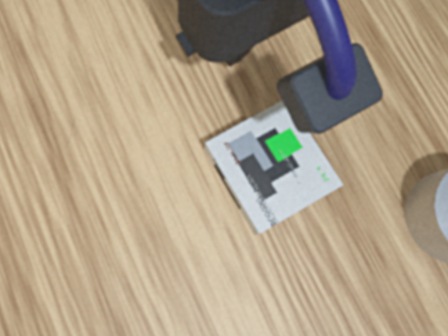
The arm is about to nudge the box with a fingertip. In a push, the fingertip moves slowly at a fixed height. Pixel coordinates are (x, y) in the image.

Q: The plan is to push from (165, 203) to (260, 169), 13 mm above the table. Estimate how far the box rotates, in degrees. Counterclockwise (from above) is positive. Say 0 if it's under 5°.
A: 0
